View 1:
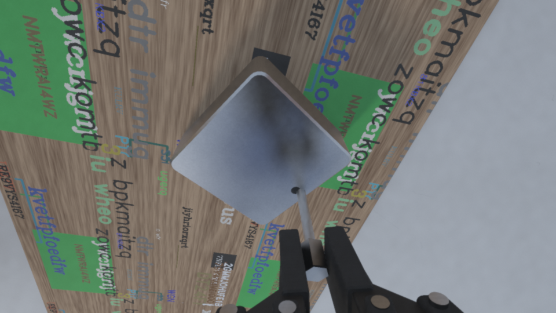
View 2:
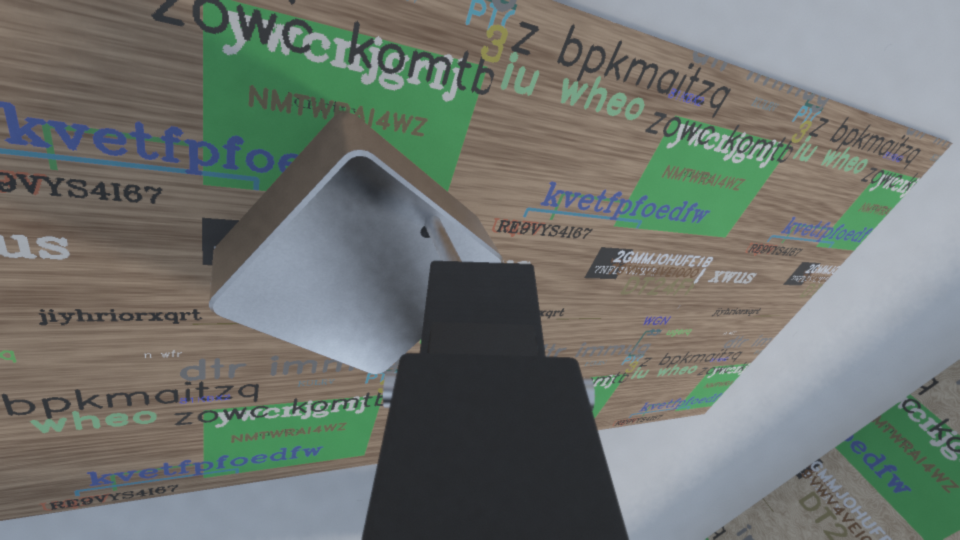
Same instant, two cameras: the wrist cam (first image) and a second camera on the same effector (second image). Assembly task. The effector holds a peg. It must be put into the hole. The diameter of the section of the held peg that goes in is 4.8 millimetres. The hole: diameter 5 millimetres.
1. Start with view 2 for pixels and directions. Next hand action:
Move the peg 0.21 cm left and 0.22 cm away from the camera. Then push it straight in.
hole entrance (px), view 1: (295, 190)
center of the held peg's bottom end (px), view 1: (301, 192)
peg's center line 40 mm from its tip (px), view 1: (313, 258)
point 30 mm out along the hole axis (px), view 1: (301, 236)
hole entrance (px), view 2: (428, 231)
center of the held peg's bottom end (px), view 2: (432, 222)
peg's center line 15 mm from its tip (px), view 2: (447, 253)
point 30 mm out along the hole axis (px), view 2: (460, 300)
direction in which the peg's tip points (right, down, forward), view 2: [-0.34, -0.61, 0.71]
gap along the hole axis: 0.02 cm
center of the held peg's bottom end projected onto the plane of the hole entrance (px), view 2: (432, 222)
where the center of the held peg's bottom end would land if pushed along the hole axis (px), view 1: (301, 191)
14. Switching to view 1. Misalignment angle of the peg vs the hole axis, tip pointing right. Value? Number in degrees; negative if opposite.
-1
